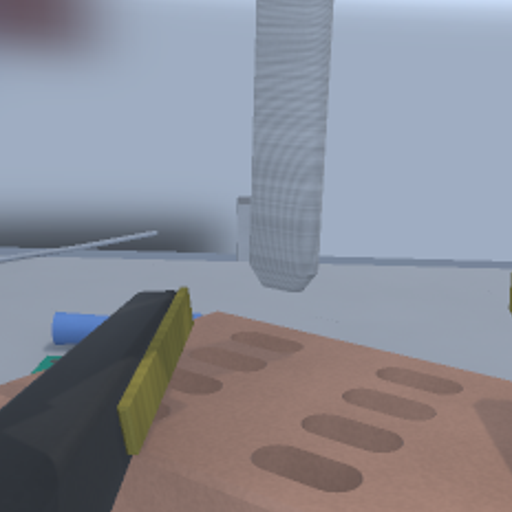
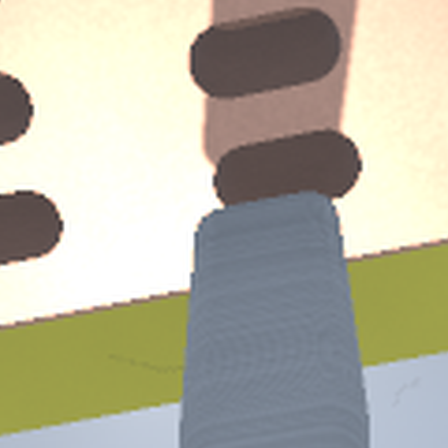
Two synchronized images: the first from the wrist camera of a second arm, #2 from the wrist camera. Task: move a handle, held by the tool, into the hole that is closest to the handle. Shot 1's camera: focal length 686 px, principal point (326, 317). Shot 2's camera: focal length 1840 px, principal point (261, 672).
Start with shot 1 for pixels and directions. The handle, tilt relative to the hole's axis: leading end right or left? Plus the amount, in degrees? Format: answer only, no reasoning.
0 deg
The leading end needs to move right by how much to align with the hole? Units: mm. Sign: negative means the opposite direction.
-2.7
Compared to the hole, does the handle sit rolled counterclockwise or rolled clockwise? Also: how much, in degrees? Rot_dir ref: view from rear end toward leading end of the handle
clockwise, 1 deg
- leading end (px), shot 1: (282, 287)
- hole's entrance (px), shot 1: (266, 341)
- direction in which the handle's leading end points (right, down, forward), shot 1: [-0.06, 0.96, 0.29]
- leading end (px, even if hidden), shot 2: (266, 218)
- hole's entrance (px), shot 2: (287, 173)
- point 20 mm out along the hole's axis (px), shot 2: (291, 229)
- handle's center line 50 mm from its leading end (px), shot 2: (273, 411)
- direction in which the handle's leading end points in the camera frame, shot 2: [-0.01, -0.51, 0.86]
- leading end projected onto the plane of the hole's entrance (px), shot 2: (265, 187)
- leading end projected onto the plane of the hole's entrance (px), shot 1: (280, 343)
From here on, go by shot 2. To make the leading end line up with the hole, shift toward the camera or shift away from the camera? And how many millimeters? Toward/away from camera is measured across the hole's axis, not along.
toward, 1.3 mm
